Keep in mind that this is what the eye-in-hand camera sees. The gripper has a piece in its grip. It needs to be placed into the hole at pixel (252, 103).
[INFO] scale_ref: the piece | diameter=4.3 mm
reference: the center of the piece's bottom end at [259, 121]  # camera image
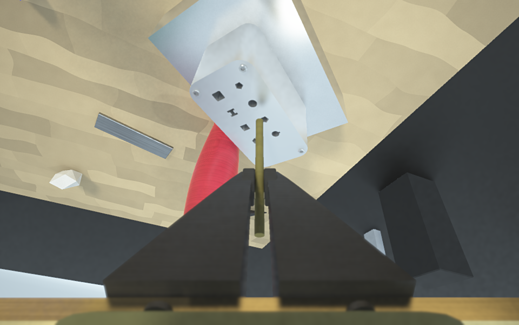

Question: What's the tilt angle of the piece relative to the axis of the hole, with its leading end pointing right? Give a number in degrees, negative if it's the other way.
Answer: -4
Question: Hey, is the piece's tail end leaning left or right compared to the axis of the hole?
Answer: Right
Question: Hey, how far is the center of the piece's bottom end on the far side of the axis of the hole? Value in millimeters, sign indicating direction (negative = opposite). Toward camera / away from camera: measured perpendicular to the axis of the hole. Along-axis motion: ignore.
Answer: +4.8
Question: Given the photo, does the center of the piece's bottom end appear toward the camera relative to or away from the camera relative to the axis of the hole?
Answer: Away
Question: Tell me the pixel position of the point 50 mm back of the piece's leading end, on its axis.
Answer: [259, 194]
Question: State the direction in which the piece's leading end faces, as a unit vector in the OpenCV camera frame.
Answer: [0.00, -0.77, 0.64]
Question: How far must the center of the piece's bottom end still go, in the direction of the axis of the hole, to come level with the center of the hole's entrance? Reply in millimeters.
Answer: 8.7 mm
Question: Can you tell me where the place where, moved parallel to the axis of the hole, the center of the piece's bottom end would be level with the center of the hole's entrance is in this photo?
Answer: [260, 111]
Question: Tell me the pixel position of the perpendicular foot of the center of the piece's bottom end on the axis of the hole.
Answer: [251, 113]
